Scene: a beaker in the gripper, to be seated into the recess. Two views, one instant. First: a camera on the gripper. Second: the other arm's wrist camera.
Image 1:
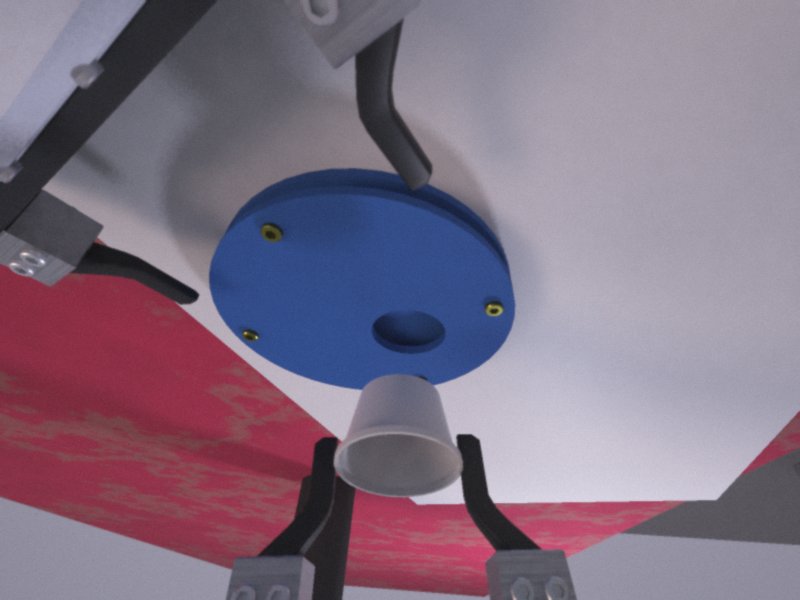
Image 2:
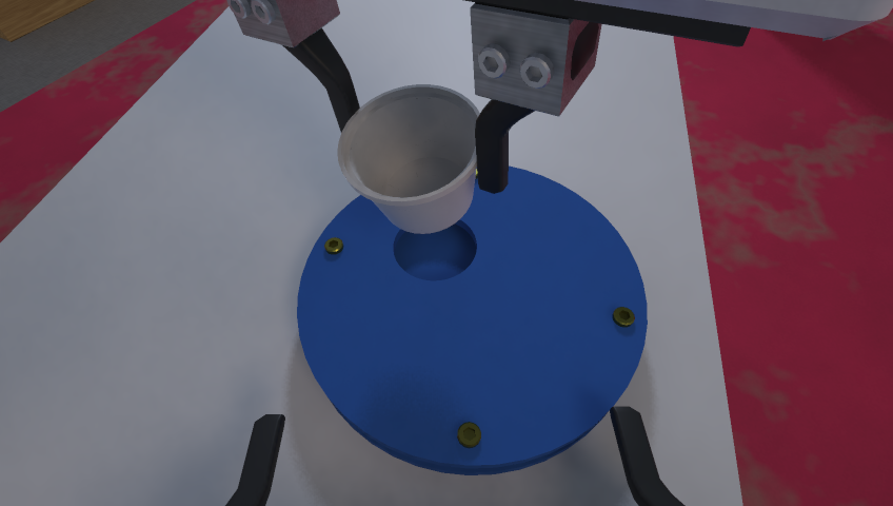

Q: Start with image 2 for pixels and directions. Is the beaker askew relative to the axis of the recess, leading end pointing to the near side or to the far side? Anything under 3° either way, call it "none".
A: Far side
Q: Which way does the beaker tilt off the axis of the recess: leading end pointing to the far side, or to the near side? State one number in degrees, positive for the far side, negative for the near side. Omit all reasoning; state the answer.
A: 8
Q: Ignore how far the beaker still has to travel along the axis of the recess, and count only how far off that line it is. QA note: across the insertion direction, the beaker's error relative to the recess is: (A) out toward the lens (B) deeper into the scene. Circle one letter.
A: A
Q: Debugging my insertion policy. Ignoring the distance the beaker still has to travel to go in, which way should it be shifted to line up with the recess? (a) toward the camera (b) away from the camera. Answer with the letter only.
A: b
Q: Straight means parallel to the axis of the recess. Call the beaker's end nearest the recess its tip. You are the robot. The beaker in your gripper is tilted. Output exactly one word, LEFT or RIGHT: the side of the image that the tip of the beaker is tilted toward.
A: RIGHT
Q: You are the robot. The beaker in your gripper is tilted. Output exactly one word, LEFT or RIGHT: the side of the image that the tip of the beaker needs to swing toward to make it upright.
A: LEFT
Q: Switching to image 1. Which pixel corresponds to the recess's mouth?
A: [408, 333]
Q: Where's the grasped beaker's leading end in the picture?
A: [400, 400]
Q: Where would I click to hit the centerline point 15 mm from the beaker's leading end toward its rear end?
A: [398, 439]
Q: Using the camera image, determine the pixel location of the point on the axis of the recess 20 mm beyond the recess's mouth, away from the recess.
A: [405, 376]
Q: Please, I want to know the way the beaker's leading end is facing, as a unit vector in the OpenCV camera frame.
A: [0.03, -0.63, 0.77]
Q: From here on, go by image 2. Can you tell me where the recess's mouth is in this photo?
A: [435, 245]
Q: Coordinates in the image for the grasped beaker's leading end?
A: [427, 193]
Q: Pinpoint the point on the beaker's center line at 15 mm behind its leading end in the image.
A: [417, 161]
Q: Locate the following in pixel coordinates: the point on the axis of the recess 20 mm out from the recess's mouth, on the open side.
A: [432, 208]
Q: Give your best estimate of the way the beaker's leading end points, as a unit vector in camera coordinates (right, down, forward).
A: [0.14, 0.46, 0.88]
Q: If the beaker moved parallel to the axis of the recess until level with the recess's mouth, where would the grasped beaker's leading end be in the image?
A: [431, 255]
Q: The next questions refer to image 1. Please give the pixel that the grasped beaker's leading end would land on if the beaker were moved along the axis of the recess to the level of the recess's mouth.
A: [405, 327]
